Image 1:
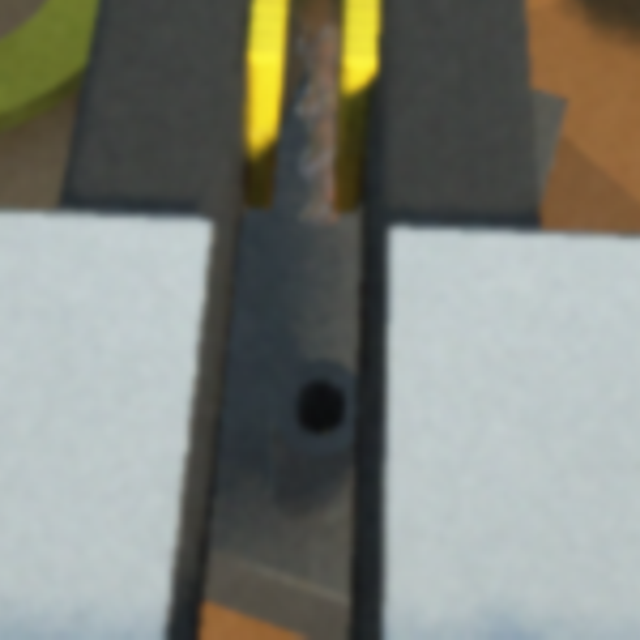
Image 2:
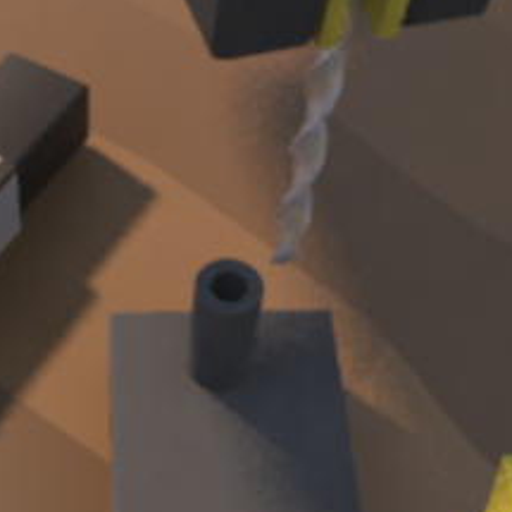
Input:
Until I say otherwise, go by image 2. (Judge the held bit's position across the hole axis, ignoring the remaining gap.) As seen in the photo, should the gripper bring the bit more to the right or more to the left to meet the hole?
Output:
It should bring it more to the left.
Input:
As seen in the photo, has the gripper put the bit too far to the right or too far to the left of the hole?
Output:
It has put it too far to the right.
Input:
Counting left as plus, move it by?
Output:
5.8 mm
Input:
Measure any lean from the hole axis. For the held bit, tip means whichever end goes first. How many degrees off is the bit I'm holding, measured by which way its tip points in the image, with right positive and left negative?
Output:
-2°
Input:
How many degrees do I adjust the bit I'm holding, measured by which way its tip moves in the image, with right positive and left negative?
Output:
2°
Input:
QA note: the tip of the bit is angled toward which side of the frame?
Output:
Left
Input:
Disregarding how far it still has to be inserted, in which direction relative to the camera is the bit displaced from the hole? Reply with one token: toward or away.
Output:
toward
